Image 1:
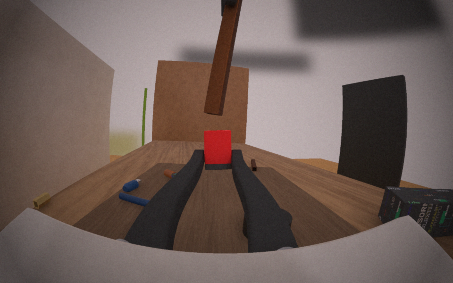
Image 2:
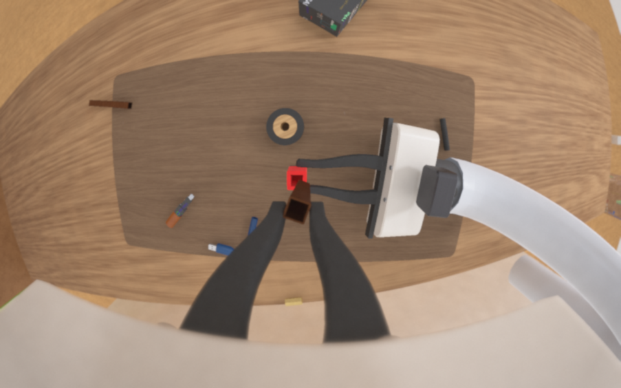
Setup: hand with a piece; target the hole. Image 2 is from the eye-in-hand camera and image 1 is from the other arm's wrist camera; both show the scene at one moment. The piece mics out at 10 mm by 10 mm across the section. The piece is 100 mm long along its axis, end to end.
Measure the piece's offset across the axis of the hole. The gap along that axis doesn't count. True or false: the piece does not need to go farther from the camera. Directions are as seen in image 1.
False
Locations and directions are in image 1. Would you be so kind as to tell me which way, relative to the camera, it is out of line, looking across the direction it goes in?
Toward the camera
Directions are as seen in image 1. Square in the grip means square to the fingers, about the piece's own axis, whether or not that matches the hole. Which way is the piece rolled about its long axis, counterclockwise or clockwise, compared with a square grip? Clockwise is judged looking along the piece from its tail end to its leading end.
clockwise
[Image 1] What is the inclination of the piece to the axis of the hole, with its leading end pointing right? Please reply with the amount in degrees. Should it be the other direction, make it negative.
-10.5
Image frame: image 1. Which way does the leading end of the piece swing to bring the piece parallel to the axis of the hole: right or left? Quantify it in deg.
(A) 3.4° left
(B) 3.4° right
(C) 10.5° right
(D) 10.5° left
C
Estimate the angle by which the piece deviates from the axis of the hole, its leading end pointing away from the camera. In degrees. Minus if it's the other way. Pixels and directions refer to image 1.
-0.4
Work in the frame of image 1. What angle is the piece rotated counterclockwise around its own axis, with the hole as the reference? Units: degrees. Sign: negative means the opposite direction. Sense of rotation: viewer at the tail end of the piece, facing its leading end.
-18.9
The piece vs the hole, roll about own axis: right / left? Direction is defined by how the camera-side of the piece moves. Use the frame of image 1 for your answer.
left
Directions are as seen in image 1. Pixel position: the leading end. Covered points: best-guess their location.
[213, 114]
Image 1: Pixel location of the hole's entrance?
[216, 130]
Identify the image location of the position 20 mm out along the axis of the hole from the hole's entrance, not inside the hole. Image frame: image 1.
[216, 100]
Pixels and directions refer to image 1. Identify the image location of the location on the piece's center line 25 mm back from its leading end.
[219, 77]
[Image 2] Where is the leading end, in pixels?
[302, 186]
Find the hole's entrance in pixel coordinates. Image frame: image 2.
[296, 180]
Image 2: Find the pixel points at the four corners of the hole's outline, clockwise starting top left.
[290, 174], [302, 174], [302, 186], [290, 186]
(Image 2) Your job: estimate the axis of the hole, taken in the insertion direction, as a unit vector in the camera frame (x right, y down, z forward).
[0.00, -0.31, 0.95]
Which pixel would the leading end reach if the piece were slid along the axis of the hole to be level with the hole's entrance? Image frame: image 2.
[302, 183]
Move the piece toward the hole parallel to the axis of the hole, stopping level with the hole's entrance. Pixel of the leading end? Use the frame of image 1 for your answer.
[213, 130]
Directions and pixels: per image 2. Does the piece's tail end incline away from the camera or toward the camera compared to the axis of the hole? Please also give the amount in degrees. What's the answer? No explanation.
10.4° toward
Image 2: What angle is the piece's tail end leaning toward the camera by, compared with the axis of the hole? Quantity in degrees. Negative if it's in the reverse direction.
10.4
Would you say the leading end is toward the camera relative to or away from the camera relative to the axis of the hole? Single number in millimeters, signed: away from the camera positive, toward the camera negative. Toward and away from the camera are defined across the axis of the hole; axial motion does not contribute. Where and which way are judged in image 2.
1.8
